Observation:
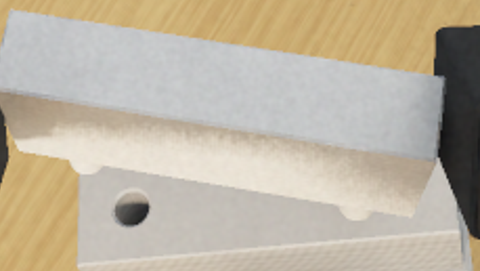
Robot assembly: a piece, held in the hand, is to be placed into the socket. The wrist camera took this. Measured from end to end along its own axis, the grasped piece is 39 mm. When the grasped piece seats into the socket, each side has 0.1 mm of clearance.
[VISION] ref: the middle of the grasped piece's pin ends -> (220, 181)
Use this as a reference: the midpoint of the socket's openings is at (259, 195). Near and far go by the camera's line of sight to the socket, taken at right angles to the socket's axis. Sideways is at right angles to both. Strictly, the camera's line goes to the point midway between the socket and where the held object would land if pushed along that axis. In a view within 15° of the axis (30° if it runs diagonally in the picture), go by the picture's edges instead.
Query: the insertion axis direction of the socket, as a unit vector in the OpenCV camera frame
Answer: [0.22, 0.46, 0.86]
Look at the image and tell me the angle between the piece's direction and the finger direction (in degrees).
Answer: 44 degrees
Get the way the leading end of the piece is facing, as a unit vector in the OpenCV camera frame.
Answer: [0.04, 0.38, 0.92]
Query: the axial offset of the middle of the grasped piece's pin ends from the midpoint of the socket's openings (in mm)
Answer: 6.6 mm
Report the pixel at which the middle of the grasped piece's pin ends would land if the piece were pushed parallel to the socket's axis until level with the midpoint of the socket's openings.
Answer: (228, 197)
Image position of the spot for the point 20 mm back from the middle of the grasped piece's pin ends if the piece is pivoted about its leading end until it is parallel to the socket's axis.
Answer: (192, 124)
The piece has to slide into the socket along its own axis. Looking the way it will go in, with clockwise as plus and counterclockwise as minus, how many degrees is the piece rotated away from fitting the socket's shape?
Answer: +12°
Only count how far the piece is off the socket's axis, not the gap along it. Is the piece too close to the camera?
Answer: No.
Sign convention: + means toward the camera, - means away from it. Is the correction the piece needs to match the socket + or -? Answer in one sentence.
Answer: The correction is +.
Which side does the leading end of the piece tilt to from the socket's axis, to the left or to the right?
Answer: left
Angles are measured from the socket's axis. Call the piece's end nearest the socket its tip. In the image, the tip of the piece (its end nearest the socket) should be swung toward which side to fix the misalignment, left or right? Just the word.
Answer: right
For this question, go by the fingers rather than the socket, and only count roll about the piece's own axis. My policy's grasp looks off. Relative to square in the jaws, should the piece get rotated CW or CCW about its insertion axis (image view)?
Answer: CCW
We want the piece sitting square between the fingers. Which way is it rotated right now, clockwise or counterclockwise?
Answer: Right now it's rotated clockwise, by 12°.
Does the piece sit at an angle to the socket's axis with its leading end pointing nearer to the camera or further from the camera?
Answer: further
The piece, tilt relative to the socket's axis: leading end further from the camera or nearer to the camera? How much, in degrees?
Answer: further, 9 degrees
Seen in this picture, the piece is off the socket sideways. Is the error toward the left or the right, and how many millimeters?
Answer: Toward the left, 4.5 mm
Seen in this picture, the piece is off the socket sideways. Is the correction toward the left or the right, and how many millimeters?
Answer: Toward the right, 4.5 mm
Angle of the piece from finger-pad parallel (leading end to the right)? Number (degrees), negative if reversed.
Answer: 0
